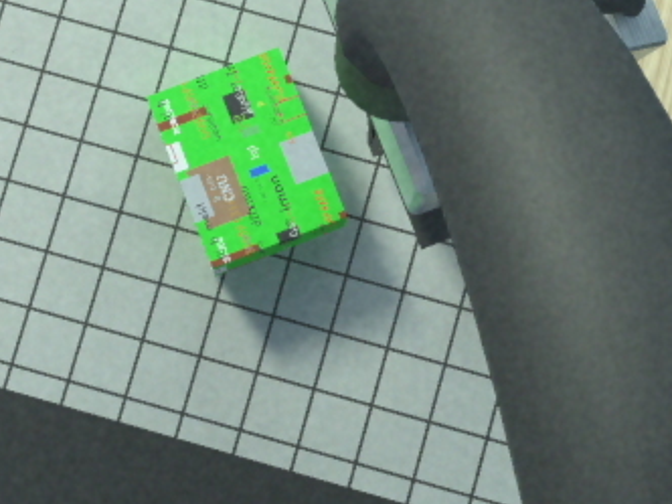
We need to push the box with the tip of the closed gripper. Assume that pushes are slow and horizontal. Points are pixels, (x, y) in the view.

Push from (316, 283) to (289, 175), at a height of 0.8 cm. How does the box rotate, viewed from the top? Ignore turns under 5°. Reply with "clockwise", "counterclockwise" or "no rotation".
counterclockwise
